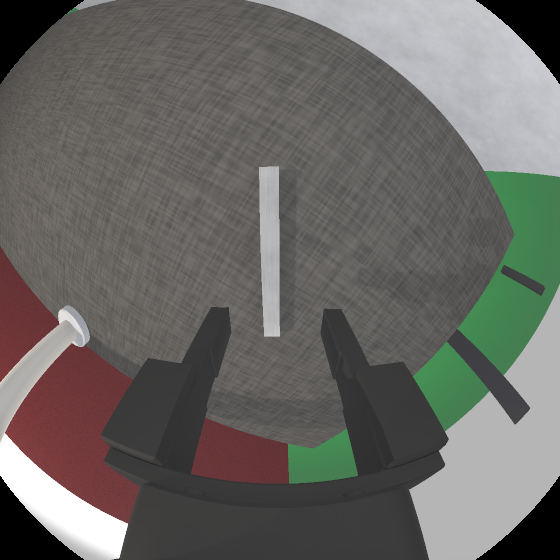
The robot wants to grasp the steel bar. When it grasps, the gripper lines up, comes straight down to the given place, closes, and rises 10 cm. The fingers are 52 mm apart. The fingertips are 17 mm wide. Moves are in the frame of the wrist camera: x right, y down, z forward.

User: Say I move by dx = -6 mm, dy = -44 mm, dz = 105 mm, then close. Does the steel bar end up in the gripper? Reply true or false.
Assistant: false
